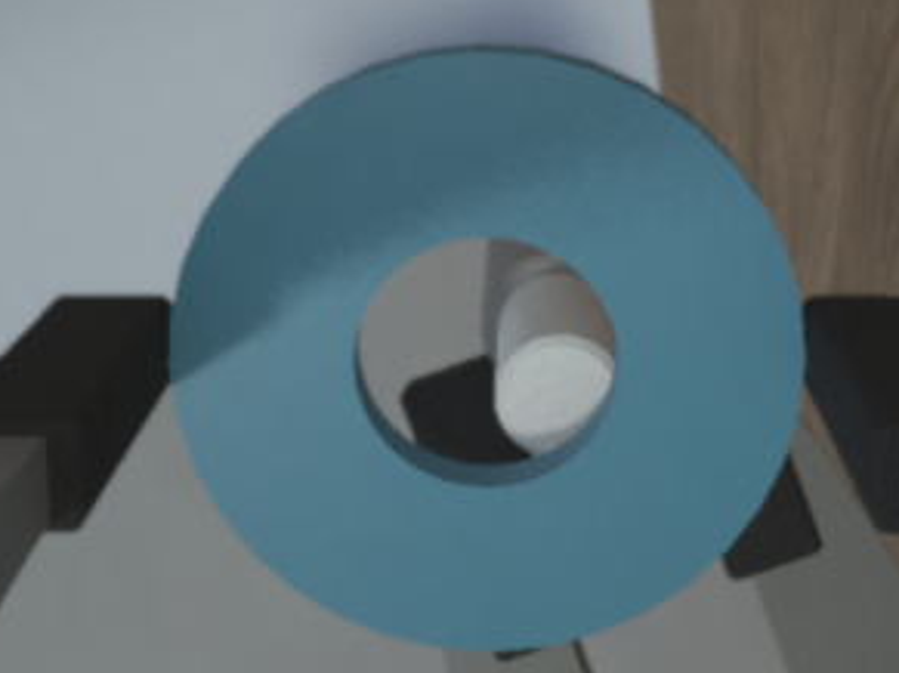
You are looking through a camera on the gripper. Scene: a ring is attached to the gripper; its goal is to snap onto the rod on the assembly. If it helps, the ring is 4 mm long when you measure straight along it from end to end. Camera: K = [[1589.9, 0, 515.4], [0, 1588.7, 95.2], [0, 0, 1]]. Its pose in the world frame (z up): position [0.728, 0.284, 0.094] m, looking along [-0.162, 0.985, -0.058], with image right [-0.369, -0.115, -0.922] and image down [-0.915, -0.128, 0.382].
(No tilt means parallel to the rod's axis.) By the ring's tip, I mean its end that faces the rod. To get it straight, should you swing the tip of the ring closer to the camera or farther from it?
farther
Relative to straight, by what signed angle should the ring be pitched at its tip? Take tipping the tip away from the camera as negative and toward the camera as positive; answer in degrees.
-2°
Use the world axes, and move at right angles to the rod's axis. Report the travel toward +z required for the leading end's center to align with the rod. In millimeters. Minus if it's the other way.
-3.6
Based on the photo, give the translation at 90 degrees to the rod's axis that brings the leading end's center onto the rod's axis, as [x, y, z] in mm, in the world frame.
[-8.5, -0.5, -3.6]
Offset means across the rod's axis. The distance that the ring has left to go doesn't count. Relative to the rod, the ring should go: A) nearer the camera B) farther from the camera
B
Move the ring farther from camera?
Yes
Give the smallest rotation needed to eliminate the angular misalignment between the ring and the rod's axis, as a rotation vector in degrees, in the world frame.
[1, 0, 2]
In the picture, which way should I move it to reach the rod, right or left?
right
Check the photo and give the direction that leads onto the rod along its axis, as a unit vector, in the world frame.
[0.00, 0.99, -0.13]
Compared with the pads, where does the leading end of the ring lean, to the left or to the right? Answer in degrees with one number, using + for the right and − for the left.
0
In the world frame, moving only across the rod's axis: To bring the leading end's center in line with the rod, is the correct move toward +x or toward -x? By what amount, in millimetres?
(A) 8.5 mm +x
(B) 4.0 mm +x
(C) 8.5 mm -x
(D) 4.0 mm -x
C
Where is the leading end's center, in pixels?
(487, 345)
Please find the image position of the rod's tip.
(560, 400)
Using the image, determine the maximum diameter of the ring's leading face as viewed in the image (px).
615 px
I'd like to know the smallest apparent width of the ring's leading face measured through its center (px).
577 px
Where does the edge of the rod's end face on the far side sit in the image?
(561, 454)
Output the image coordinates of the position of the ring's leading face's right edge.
(795, 344)
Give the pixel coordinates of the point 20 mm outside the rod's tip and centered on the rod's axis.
(567, 494)
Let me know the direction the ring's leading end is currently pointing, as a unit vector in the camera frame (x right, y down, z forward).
[0.01, -0.21, 0.98]
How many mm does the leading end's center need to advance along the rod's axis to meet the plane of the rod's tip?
3.8 mm
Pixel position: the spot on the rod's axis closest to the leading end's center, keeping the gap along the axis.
(562, 416)
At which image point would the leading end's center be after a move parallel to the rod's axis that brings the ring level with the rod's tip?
(488, 331)
